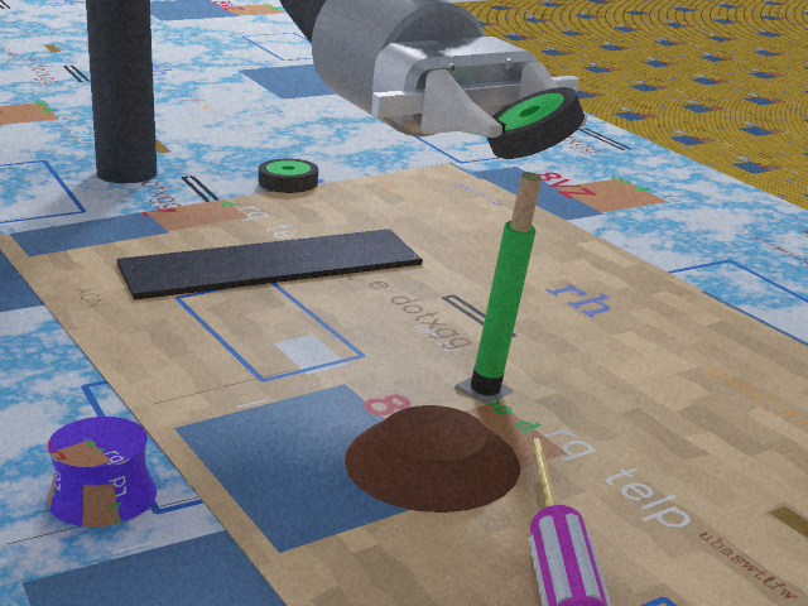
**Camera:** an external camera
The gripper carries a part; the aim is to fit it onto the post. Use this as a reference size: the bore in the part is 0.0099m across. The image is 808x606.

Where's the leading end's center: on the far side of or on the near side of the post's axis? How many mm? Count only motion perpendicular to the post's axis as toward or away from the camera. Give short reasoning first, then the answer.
Leading end at [538, 134], post at [531, 176]
Gap along the axis ≈ 19.7 mm
Pushed straight on, it lands at [530, 173]
Its miss has a component of 2.2 px to the far side
Scale that way ≈ 0.86 px/mm
Offset = 2.2 / 0.86 = 2.6 mm
Final answer: Far side, 2.6 mm
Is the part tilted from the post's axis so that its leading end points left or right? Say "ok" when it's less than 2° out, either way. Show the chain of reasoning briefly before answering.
Leading end at [538, 134]
10 mm back along its center line: [530, 115]
If it were straight, that would be at [543, 114]
The difference has a component of 12.0 px left
At about 2.22 px/mm, that's 12.0 / 2.22 = 5.4 mm
Its rear end leans asin(5.4 / 10) = 33° that way, so its leading end points right
Final answer: Right
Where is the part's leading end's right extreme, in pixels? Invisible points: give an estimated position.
[585, 118]
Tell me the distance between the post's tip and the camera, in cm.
55.6 cm
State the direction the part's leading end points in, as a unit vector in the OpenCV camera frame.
[0.41, 0.82, 0.41]
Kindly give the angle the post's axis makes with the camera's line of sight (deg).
67°
